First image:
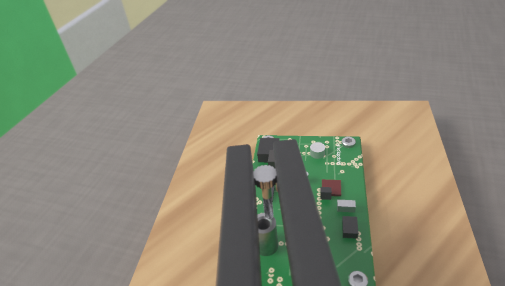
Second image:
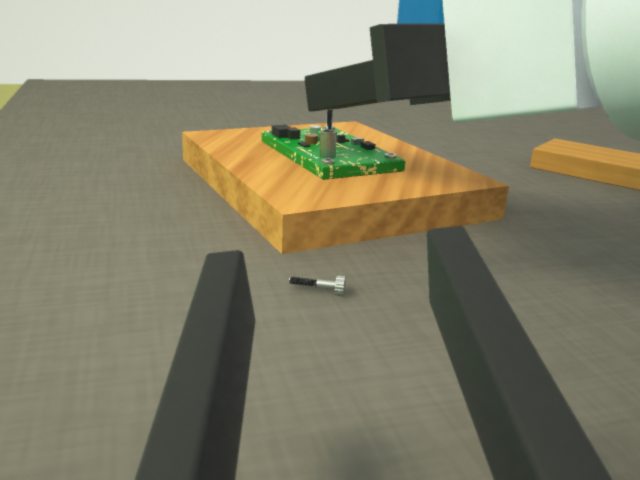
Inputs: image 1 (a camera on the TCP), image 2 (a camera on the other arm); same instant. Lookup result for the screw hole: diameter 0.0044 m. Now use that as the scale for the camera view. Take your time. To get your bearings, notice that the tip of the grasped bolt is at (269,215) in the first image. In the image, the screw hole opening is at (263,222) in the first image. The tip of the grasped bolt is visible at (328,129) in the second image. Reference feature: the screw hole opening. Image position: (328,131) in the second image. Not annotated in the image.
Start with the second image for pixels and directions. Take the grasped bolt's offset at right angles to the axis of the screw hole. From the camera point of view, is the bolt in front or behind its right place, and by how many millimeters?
Behind, 3.3 mm

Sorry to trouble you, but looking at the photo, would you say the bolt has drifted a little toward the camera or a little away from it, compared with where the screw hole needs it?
away

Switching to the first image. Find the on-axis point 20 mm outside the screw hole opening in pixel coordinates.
(258,180)

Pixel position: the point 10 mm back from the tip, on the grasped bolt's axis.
(267,195)

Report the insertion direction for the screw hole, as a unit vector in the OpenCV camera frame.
[0.10, 0.75, 0.65]

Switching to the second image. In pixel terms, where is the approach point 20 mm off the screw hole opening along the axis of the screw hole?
(331,89)

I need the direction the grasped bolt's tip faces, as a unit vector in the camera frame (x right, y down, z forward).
[-0.05, 0.92, 0.38]

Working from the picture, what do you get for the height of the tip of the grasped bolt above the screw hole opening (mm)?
0.2

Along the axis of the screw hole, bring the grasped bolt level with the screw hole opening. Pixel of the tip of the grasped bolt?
(328,129)

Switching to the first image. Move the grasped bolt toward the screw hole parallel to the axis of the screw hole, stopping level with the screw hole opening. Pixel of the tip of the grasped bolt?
(269,216)
